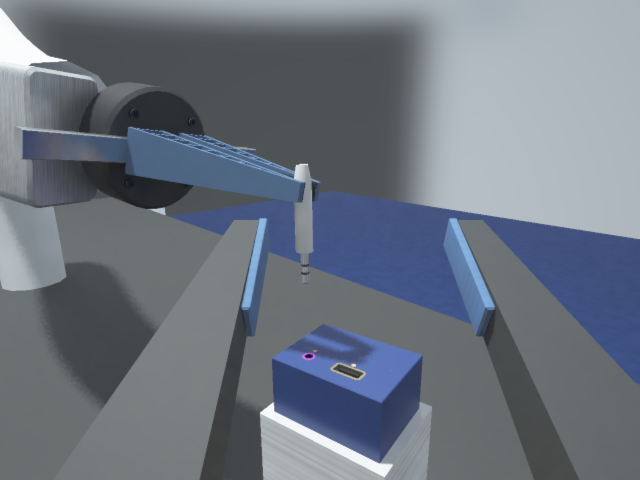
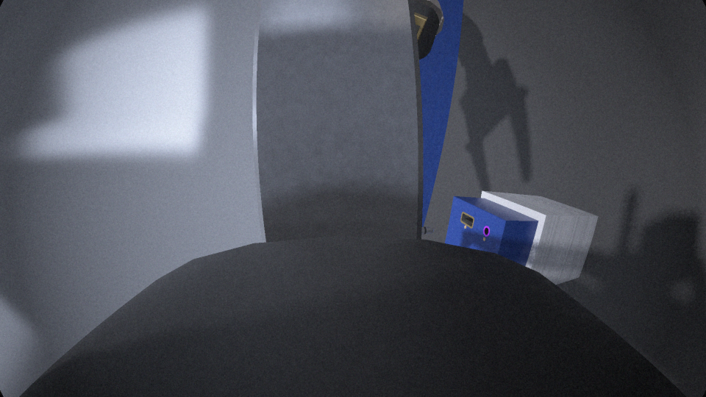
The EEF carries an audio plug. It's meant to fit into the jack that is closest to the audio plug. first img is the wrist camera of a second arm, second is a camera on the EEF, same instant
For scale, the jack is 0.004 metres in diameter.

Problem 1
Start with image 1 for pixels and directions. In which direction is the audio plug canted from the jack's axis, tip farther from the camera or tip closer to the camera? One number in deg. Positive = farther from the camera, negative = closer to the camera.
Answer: -3
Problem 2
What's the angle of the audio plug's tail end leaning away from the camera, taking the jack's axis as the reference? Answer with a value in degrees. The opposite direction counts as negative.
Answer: 3
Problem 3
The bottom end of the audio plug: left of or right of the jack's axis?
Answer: left
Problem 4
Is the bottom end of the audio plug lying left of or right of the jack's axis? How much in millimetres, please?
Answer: 1.0 mm left
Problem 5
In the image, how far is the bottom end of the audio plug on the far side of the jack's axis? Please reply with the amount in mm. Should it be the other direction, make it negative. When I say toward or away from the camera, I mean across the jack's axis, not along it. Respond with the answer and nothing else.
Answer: -0.4
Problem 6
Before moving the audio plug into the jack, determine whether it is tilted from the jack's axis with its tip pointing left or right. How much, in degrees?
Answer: 1 degree right
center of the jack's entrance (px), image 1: (308, 356)
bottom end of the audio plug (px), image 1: (305, 283)
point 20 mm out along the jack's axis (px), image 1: (308, 316)
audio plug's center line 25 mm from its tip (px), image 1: (303, 225)
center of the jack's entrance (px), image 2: (486, 231)
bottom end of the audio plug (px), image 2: (432, 230)
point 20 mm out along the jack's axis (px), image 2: (457, 231)
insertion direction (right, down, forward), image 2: [0.99, 0.05, 0.16]
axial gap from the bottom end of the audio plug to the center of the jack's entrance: 35.8 mm
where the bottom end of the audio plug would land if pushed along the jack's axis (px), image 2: (487, 229)
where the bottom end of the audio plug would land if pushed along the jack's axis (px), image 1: (306, 356)
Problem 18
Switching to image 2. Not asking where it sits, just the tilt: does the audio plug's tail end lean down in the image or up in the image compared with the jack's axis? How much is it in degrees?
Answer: Can't tell exactly from this view: somewhere between 8 degrees up and 24 degrees down. A closer look or another angle would help.
